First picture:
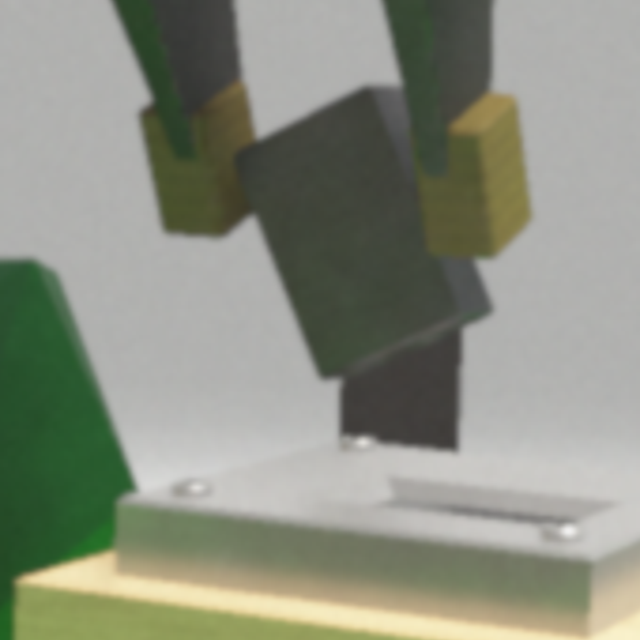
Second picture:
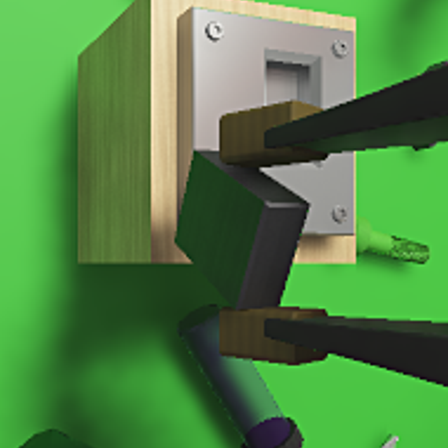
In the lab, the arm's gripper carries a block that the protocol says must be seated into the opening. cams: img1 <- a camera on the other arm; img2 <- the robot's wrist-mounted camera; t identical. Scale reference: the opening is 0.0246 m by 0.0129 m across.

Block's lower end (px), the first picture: [408, 348]
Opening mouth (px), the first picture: [470, 500]
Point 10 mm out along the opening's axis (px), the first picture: [473, 407]
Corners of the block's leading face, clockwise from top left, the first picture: [327, 381], [461, 320], [490, 316], [358, 375]
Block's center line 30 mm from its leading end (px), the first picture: [317, 120]
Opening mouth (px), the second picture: [293, 109]
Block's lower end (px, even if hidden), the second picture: [201, 196]
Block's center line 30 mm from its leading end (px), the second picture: [272, 259]
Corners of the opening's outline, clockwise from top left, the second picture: [271, 57], [314, 63], [314, 160], [271, 158]
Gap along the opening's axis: 11.4 mm
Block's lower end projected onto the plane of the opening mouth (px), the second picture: [178, 201]
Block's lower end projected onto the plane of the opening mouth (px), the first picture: [405, 441]

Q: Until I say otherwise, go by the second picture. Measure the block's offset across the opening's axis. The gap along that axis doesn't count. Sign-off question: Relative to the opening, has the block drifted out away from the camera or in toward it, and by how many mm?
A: In toward the camera, 37.2 mm

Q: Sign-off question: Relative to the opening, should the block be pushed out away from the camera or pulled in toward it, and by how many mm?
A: Out away from the camera, 37.2 mm

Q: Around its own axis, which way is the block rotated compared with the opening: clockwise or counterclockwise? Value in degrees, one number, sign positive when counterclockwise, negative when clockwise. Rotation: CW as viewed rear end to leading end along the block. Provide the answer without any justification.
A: 0

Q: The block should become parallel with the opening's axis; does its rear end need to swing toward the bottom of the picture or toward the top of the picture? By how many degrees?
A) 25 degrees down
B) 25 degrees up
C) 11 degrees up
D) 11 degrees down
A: B

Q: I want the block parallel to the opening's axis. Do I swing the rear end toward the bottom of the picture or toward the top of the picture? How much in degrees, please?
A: Up, 25 degrees

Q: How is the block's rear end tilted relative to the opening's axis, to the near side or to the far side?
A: Near side

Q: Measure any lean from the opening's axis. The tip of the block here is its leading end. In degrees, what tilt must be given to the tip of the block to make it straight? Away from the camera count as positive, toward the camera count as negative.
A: -9°

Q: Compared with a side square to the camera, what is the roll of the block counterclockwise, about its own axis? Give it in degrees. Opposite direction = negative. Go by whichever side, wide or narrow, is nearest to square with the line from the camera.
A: 34
